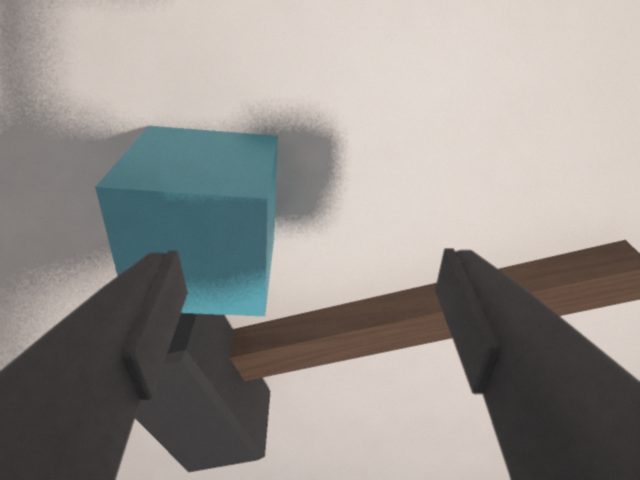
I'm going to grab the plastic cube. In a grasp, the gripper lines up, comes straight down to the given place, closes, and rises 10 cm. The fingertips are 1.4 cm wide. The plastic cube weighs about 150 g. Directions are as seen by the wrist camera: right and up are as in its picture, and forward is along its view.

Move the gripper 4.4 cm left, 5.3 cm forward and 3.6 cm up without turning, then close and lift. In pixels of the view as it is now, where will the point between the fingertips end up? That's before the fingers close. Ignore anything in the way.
[196, 163]

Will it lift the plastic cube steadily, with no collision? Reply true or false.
true
